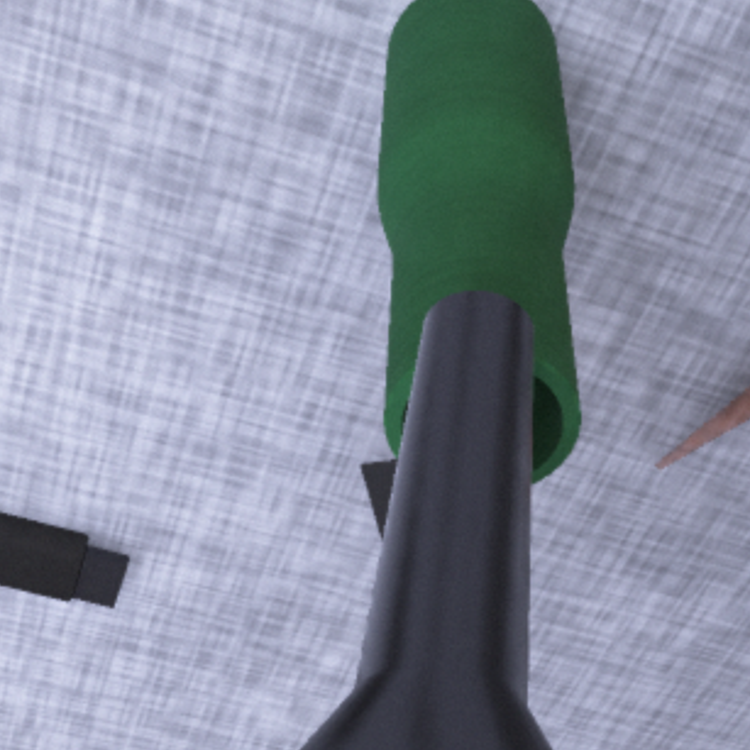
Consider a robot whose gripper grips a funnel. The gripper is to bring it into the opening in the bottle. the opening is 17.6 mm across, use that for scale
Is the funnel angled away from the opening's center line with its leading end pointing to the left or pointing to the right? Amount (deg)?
right, 5 degrees

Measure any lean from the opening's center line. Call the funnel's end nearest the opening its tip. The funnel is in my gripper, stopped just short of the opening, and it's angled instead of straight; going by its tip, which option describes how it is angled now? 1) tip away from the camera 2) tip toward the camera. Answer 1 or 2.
2

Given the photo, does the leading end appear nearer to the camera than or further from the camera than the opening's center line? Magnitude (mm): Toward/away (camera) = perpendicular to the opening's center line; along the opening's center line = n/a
nearer, 13.3 mm

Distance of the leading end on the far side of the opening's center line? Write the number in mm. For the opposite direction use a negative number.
-13.3

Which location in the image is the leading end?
(478, 332)

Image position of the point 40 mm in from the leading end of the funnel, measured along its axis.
(444, 667)

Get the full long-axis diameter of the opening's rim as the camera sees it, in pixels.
162 px

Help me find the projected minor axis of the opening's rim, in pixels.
124 px

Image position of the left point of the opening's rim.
(401, 428)

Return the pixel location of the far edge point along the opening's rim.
(484, 485)

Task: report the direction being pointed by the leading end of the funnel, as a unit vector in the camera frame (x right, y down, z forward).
[0.08, -0.75, 0.66]

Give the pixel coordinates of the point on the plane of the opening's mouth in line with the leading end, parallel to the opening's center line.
(478, 326)

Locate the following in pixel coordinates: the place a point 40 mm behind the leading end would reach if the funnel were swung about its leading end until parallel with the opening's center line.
(486, 630)
